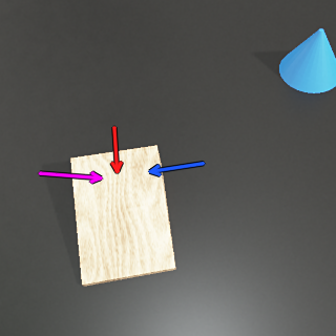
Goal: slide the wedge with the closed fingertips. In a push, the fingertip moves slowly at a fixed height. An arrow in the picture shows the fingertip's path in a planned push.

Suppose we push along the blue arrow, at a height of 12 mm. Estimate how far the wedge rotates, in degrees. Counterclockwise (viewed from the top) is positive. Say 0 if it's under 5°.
10
